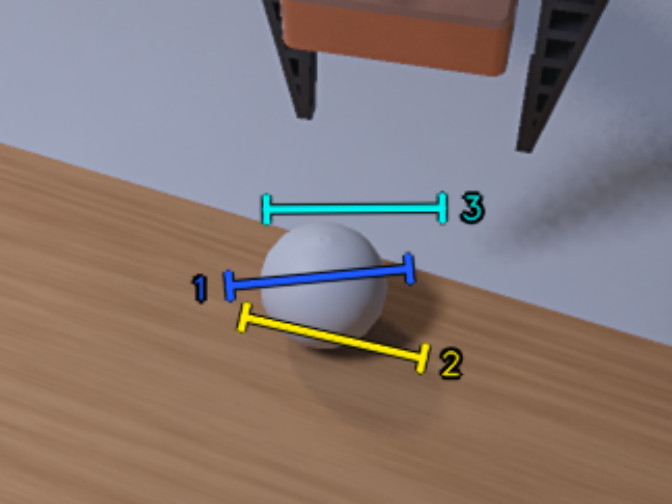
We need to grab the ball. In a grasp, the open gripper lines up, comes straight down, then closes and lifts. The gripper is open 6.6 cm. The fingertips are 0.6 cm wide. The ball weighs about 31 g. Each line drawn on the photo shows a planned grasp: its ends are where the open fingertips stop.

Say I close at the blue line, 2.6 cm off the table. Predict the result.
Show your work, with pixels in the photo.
Open fingertips: [229, 285] and [409, 268]
Way in: clear.
The fingers overlap it by 2.0 cm from their tips.
Width at the pads: 4.4 cm
Once gripped, the pads press on it about 10° from head-on.
Weight: about 31 g
Center of mass: [323, 285], 0.1 cm horizontally from the middle of where it's gripped
The pads can hold that.
Answer: It's held firmly, and lifts cleanly.
